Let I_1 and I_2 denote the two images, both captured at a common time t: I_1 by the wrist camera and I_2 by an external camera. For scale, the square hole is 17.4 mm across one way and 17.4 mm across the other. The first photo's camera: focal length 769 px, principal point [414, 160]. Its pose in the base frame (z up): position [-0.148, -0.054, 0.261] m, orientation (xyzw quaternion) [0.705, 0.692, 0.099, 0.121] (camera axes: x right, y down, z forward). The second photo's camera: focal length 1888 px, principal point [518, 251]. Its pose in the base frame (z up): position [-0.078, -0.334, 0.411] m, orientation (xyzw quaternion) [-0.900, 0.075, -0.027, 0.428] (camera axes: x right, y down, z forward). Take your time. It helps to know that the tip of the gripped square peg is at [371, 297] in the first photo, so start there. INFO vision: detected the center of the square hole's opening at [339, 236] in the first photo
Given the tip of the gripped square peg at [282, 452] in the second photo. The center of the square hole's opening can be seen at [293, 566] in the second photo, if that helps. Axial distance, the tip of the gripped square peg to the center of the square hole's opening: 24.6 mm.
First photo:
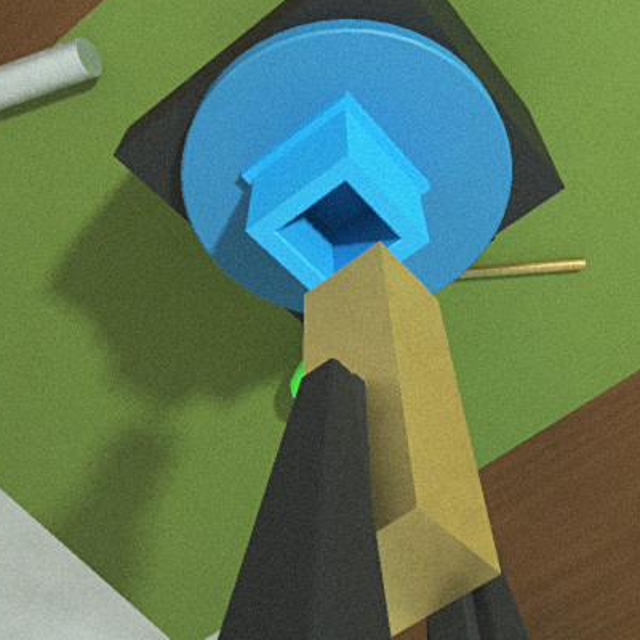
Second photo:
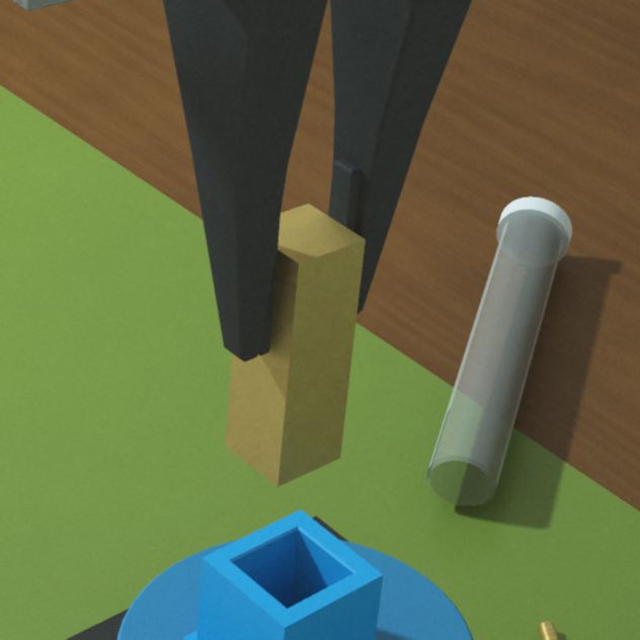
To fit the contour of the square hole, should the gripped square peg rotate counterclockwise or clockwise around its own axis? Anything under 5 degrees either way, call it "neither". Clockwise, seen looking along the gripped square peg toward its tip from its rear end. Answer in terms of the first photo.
neither
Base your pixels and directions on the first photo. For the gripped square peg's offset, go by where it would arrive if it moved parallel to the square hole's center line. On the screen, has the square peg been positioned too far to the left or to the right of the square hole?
It has been positioned too far to the right.
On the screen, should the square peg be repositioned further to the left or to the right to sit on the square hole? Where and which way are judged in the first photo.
It should be repositioned further to the left.
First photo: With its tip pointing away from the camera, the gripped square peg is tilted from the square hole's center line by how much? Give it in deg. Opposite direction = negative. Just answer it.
0
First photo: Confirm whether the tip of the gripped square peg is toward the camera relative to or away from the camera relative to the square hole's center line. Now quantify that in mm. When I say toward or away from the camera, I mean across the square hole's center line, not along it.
toward, 3.5 mm
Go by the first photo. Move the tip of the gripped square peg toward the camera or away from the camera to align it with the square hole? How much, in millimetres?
away, 3.5 mm
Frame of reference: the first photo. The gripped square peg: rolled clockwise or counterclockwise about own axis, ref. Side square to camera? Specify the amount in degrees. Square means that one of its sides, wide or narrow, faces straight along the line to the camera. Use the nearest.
counterclockwise, 34 degrees
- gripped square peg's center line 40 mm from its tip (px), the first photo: [394, 500]
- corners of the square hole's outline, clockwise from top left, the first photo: [276, 232], [345, 182], [400, 239], [333, 286]
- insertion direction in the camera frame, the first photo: [-0.10, -0.46, 0.88]
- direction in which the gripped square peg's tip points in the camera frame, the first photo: [-0.12, -0.47, 0.88]
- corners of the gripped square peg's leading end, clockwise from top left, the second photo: [225, 446], [287, 419], [340, 458], [277, 487]
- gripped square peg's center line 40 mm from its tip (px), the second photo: [299, 278]
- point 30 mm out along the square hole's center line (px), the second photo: [304, 446]
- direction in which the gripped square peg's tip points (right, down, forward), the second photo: [-0.14, 0.86, 0.49]
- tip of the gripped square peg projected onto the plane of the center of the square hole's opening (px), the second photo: [274, 549]
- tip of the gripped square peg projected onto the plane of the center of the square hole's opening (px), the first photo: [365, 219]
